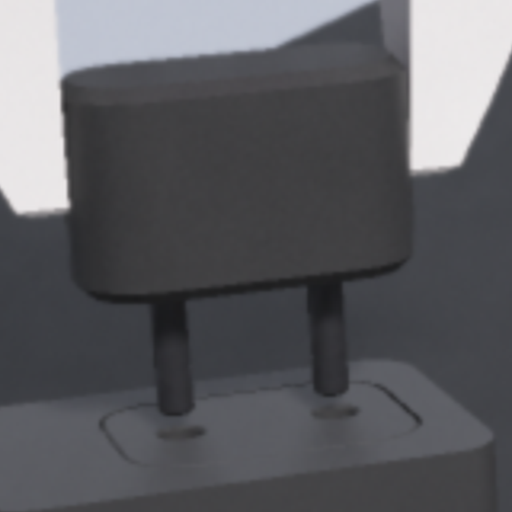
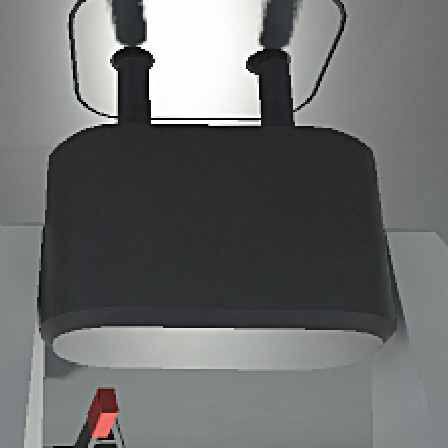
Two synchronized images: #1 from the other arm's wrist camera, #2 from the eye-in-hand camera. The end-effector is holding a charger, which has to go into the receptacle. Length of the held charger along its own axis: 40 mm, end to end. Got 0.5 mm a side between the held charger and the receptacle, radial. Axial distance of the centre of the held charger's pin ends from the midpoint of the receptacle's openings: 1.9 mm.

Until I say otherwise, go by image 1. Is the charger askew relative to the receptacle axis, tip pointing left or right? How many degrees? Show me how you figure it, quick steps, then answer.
Tip at (254, 402)
30 mm back along its center line: (235, 152)
If it were straight, that would be at (235, 152)
The difference has a component of 0.0 px right
At about 8.64 px/mm, that's 0.0 / 8.64 = 0.0 mm
Its rear end leans asin(0.0 / 30) = 0° that way
So: 0 degrees
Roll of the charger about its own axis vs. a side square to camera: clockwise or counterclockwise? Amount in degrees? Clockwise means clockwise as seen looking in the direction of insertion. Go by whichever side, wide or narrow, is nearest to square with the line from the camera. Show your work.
Across its tip, its midline runs from (159, 414) to (348, 390)
Square to the camera, that would run from (157, 409) to (351, 395)
So it's rolled about 11° counterclockwise
So: counterclockwise, 11 degrees
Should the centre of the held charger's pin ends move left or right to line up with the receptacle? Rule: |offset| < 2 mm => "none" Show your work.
Tip at (254, 402), receptacle at (258, 422)
Gap along the axis ≈ 1.9 mm
Pushed straight in, it lands at (256, 417)
Its miss has a component of 2.3 px left
Scale that way ≈ 8.37 px/mm
Offset = 2.3 / 8.37 = 0.3 mm
So: none
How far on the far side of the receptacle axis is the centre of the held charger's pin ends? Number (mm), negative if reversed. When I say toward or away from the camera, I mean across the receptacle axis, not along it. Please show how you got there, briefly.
Image 1: tip at (254, 402), receptacle at (258, 422)
Image 2: tip at (203, 64), receptacle at (200, 61)
Let g be the gap along the axis, d the offset away from image 1's camera, and s the offset to the right in image 1
s ≈ -0.3 mm
In image 1 it looks 2.4 mm out along the axis: 0.96 g + 0.27 d = 2.4
In image 2 it looks 0.3 mm out along the axis: 0.79 g - 0.57 d + 0.21 s = 0.3
Solving: g = 1.9 mm, d = 2.0 mm
So: 2.0
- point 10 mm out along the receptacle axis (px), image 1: (252, 340)
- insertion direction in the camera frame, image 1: [0.05, 0.93, 0.36]
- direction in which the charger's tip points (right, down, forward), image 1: [0.05, 0.93, 0.36]
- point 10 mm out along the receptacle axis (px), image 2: (202, 123)
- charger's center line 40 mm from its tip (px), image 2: (214, 350)
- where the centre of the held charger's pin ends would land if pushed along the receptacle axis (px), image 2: (203, 52)
